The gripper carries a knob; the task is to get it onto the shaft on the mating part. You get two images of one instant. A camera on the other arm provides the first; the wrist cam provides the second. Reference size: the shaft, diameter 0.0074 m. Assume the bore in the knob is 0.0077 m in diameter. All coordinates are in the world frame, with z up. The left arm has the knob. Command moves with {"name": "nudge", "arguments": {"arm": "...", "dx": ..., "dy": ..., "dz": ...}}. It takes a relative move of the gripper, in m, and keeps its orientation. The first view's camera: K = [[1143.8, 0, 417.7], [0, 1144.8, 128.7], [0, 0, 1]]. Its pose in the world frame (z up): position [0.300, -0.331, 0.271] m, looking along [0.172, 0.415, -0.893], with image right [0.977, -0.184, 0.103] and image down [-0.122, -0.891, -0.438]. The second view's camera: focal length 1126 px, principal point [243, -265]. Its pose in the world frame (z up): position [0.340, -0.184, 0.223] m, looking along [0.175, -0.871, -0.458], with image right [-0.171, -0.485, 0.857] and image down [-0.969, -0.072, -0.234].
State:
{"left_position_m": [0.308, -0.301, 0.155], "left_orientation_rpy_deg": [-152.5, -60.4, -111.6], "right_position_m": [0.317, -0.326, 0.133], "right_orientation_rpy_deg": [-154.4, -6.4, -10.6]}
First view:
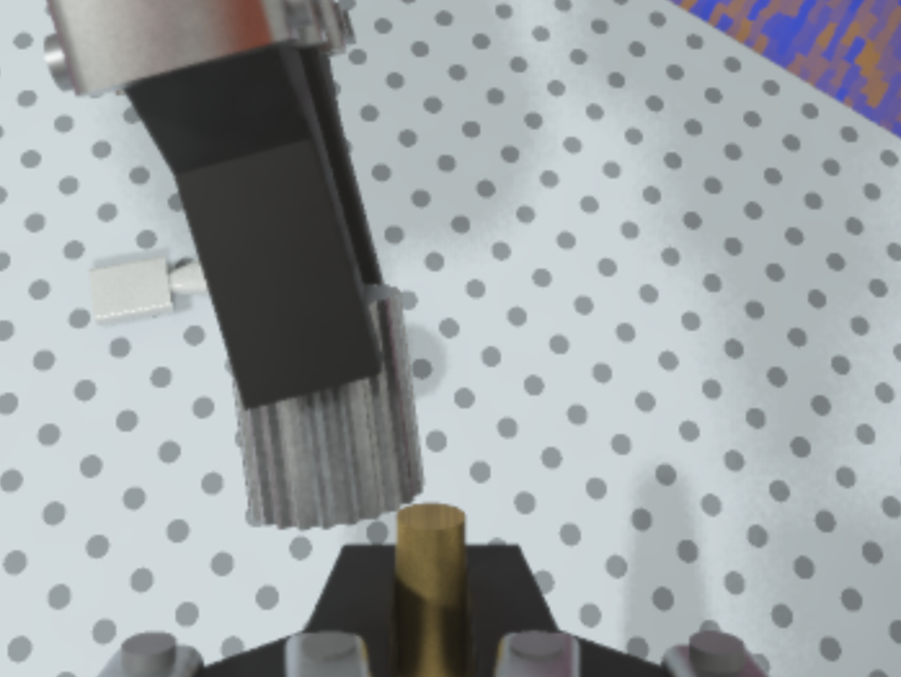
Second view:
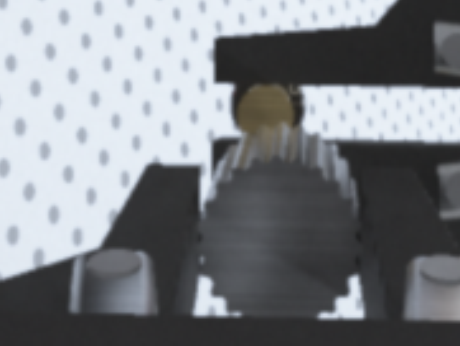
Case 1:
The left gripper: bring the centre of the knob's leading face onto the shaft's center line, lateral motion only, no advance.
{"name": "nudge", "arguments": {"arm": "left", "dx": 0.010, "dy": -0.001, "dz": -0.001}}
